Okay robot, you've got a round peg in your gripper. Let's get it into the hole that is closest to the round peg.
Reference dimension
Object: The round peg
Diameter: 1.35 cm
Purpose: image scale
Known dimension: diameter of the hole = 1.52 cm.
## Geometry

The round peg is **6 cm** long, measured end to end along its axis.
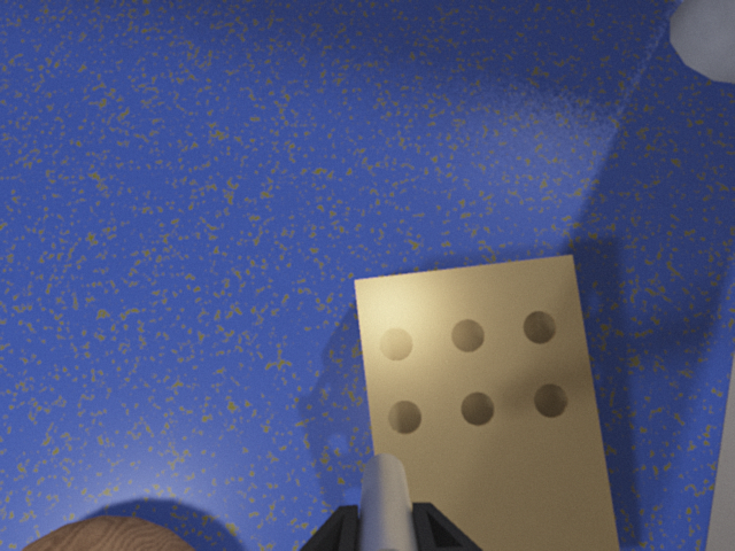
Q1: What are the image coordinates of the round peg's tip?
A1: [384, 474]

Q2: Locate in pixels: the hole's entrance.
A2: [405, 417]

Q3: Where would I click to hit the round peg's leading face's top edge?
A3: [384, 453]

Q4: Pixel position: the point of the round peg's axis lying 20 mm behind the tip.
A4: [385, 499]

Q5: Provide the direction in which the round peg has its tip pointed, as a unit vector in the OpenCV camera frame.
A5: [0.02, 0.10, 0.99]

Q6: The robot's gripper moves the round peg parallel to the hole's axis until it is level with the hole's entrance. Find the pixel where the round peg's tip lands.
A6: [382, 427]

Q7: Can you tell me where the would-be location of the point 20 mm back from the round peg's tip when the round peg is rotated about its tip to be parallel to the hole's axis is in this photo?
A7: [385, 500]

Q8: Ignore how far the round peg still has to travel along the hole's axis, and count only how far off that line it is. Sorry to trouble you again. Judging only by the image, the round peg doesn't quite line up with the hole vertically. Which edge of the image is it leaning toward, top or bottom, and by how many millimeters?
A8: Bottom, 4.5 mm

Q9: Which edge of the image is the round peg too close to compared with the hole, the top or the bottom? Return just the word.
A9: bottom

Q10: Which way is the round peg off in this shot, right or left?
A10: It's off to the left.
